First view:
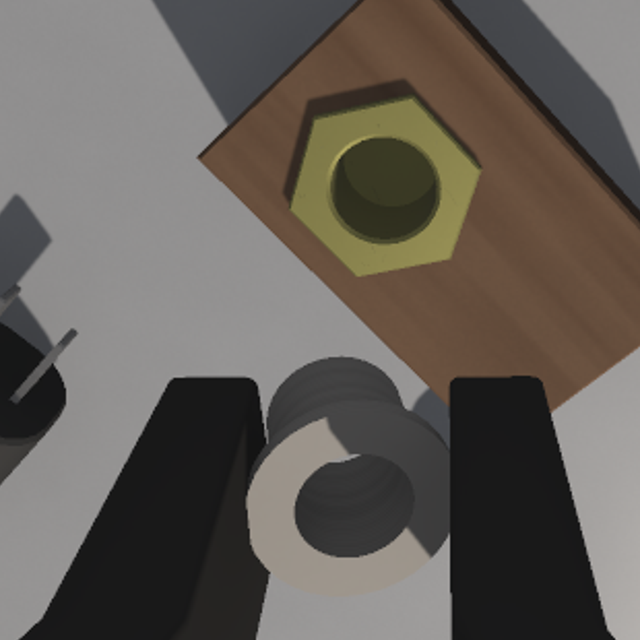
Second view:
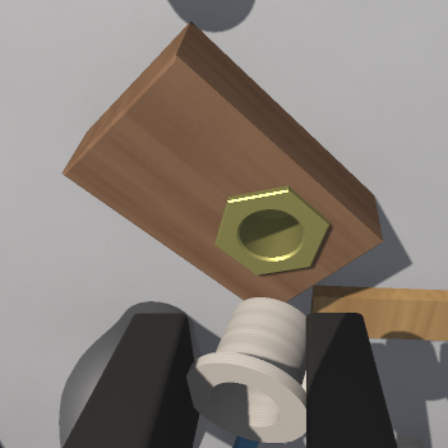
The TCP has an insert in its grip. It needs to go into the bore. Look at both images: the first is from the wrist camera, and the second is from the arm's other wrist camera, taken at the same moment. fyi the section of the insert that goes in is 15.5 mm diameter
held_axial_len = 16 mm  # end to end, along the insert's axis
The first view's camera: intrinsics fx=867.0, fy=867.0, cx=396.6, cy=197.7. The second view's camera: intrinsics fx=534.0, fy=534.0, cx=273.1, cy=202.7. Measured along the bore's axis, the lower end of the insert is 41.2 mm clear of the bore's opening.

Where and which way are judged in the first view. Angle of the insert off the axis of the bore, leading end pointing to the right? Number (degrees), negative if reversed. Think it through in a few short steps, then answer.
Leading end at (335, 418)
10 mm back along its center line: (346, 470)
If it were straight, that would be at (322, 471)
The difference has a component of 23.5 px to the right
At about 9.74 px/mm, that's 23.5 / 9.74 = 2.4 mm
Its tail end leans asin(2.4 / 10) = 14° that way, so its leading end points to the left
Answer: -14
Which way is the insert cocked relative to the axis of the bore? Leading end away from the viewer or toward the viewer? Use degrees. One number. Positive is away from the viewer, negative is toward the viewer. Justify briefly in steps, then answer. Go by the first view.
Leading end at (335, 418)
10 mm back along its center line: (346, 470)
If it were straight, that would be at (322, 471)
The difference has a component of 5.3 px toward the viewer
At about 8.27 px/mm, that's 5.3 / 8.27 = 0.6 mm
Its tail end leans asin(0.6 / 10) = 3° that way, so its leading end points away from the viewer
Answer: 3
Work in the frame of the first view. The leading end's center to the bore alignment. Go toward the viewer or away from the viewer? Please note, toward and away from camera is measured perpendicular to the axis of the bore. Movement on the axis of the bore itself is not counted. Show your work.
The first view: leading end at (335, 418), bore at (383, 190)
The second view: leading end at (273, 327), bore at (270, 236)
Let g be the gap along the axis, d the offset away from the first view's camera, and s the offset to the right in the first view
s ≈ 1.4 mm
In the first view it looks 26.4 mm out along the axis: 0.31 g + 0.95 d - 0.02 s = 26.4
In the second view it looks 16.5 mm out along the axis: 0.66 g - 0.74 d - 0.14 s = 16.5
Solving: g = 41.4 mm, d = 14.3 mm
Answer: Toward
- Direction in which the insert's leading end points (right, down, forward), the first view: [-0.19, -0.30, 0.94]
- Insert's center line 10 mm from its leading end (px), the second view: (256, 373)
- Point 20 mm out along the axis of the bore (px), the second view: (267, 294)
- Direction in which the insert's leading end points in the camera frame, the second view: [0.28, -0.60, 0.75]
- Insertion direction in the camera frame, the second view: [0.03, -0.61, 0.79]
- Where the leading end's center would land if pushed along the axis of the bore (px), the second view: (278, 191)
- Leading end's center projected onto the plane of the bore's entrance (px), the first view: (370, 276)
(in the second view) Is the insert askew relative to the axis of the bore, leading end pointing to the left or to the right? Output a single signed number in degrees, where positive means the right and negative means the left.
14
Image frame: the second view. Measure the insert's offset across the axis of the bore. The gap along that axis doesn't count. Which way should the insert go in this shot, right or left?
It should go left.
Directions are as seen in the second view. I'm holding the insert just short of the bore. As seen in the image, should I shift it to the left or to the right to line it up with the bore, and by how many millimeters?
To the left, 1.4 mm
